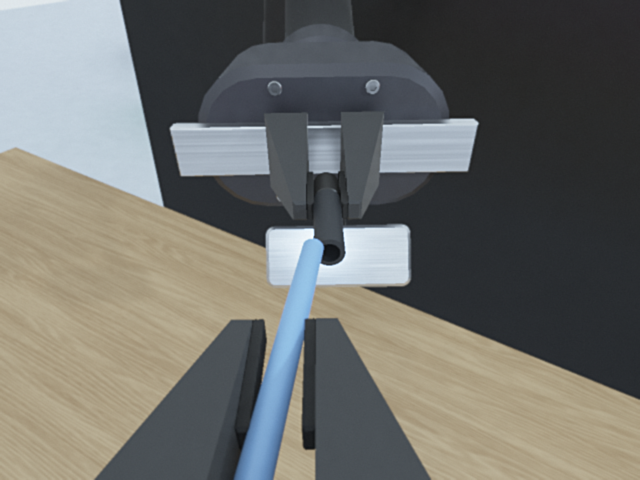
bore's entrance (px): [329, 253]
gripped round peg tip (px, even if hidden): [313, 245]
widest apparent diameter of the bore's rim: 22 px
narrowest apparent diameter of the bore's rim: 18 px
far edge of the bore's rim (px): [329, 261]
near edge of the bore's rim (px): [329, 243]
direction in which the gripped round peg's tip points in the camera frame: [0.13, -0.56, 0.82]
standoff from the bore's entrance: 3.2 mm
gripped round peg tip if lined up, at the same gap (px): [329, 261]
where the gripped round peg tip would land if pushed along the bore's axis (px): [313, 237]

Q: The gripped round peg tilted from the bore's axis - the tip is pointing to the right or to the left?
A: right

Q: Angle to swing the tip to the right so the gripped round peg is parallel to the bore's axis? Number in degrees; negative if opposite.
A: -8.2

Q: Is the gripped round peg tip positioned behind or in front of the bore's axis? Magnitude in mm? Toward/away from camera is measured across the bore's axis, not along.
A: 4.5 mm in front
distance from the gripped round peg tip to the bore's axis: 5.8 mm
